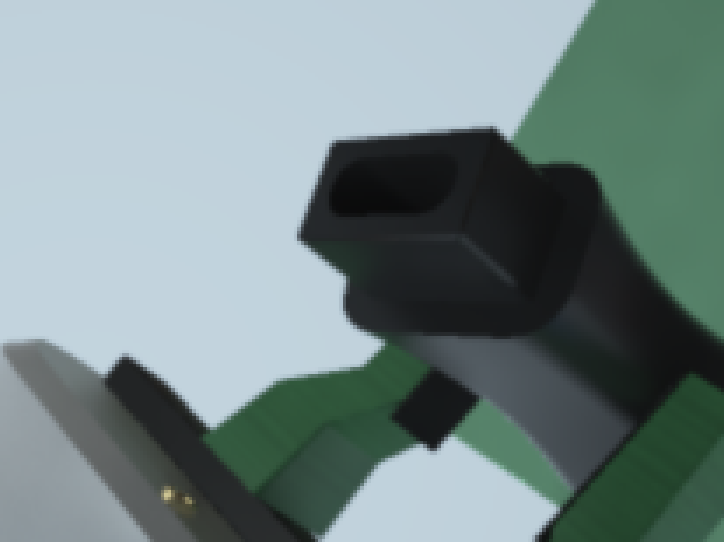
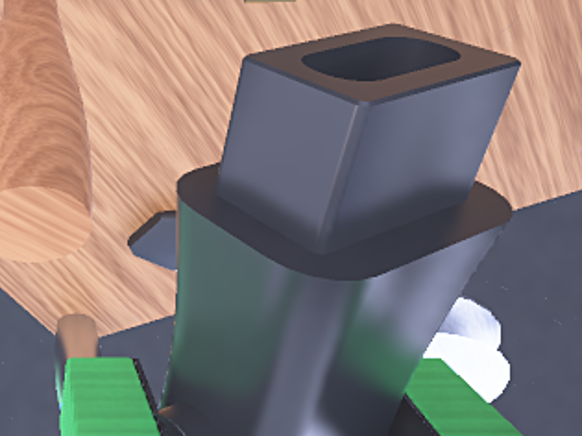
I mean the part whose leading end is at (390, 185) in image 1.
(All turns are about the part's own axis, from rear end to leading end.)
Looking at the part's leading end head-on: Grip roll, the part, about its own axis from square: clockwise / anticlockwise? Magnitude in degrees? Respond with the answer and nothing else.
anticlockwise, 26°
